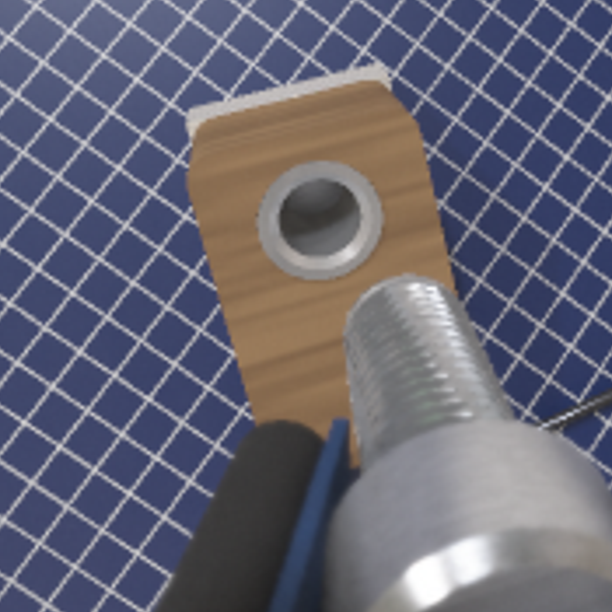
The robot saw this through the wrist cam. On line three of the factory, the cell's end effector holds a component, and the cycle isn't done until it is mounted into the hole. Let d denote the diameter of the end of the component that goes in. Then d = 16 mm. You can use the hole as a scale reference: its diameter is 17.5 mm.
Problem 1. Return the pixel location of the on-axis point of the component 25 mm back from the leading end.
(435, 433)

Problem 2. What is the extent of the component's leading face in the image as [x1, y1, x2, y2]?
[347, 277, 462, 385]

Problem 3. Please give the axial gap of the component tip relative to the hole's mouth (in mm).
87.2

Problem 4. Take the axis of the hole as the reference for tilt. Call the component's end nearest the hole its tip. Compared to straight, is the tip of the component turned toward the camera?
No

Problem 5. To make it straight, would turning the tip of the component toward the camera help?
Yes

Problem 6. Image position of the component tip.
(405, 332)

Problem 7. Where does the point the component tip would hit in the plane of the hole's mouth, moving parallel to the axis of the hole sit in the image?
(334, 158)

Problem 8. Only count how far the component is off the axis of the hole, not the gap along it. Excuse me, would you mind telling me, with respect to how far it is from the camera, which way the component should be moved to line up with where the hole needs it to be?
Farther from the camera

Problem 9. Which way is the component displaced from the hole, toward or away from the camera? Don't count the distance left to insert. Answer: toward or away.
toward

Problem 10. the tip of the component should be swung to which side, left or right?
left

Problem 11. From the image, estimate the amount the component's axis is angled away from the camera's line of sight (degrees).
25

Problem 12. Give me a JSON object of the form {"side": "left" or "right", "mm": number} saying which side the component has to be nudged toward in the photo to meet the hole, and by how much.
{"side": "left", "mm": 6.8}

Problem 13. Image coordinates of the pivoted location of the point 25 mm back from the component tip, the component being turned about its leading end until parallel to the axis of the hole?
(447, 435)

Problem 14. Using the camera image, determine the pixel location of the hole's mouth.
(321, 221)
